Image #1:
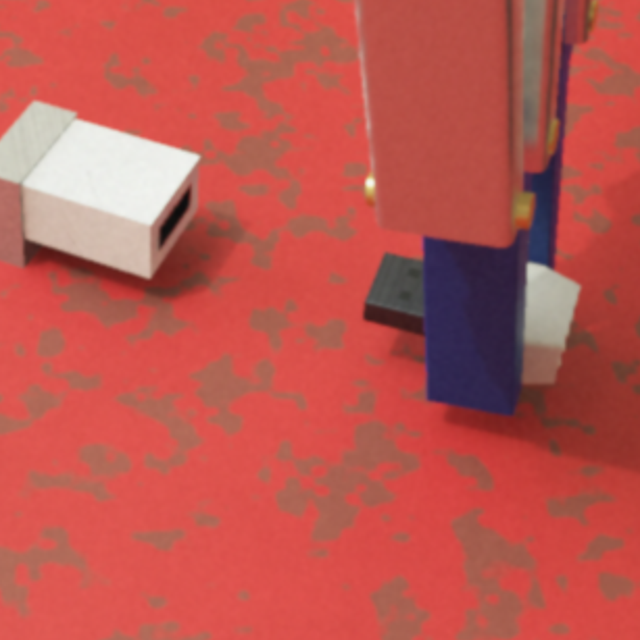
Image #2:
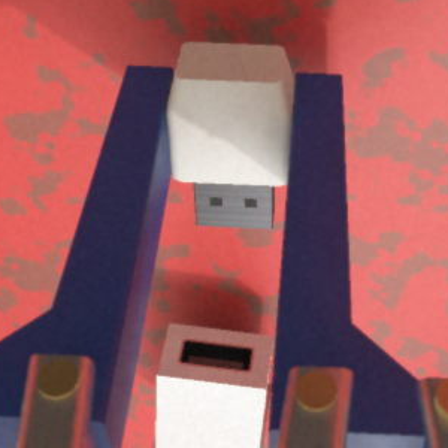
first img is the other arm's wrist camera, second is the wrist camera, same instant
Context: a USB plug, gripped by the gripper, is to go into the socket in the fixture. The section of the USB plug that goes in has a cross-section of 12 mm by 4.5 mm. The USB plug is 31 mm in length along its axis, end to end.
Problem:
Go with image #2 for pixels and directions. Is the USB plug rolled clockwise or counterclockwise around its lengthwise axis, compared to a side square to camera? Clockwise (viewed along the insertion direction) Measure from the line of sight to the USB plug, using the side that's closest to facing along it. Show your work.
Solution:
Across its tip, its midline runs from (197, 216) to (273, 219)
Square to the camera, that would run from (197, 219) to (273, 216)
So it's rolled about 7° clockwise
=> clockwise
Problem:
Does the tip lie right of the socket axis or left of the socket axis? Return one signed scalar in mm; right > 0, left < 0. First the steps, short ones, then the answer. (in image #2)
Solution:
Tip at (235, 218), socket at (216, 355)
Gap along the axis ≈ 35.0 mm
Pushed straight in, it lands at (224, 356)
Its miss has a component of 8.4 px right
Scale that way ≈ 5.64 px/mm
Offset = 8.4 / 5.64 = 1.5 mm
=> 1.5
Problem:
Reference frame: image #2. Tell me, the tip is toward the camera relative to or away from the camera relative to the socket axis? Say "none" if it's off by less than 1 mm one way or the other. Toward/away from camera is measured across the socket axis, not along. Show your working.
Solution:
Image #2: tip at (235, 218), socket at (216, 355)
Image #1: tip at (373, 285), socket at (174, 216)
Let g be the gap along the axis, d the offset away from image #2's camera, and s the offset to the right in image #2
s ≈ 1.5 mm
In image #2 it looks 21.0 mm out along the axis: 0.6 g + 0.8 d - 0.01 s = 21.0
In image #1 it looks 33.0 mm out along the axis: 0.95 g + 0.23 d - 0.2 s = 33.0
Solving: g = 35.1 mm, d = 0.0 mm
=> none
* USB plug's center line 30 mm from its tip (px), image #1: (563, 332)
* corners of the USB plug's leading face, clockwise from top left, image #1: (384, 250), (382, 270), (361, 321), (363, 301)
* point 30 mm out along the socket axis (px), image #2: (224, 239)
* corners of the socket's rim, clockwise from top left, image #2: (184, 340), (252, 349), (249, 371), (179, 362)
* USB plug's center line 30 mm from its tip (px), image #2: (230, 65)
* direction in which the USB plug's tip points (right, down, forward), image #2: [-0.03, 0.78, 0.63]
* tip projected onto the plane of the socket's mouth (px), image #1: (171, 222)
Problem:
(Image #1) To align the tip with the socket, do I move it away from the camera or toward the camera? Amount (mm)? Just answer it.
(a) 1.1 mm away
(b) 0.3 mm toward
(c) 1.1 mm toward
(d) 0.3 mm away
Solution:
a
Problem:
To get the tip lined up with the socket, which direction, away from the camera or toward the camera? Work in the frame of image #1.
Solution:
away
